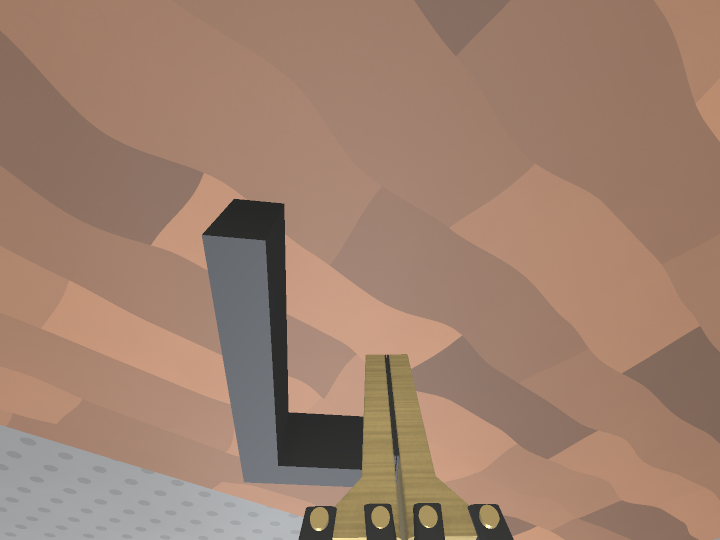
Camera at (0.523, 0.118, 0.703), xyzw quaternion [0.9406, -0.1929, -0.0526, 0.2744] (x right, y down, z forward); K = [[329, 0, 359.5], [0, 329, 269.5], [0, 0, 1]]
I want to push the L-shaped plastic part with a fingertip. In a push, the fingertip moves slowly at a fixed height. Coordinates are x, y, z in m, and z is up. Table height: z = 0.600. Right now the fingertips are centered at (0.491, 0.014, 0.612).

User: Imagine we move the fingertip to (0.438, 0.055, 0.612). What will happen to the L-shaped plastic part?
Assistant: It slides, and turns counterclockwise by about 20° (seen from above).

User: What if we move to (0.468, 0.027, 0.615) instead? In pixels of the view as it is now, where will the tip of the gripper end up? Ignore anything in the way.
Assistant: (321, 373)

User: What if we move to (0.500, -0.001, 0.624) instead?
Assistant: (424, 413)

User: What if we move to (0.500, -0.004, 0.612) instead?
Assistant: (421, 392)
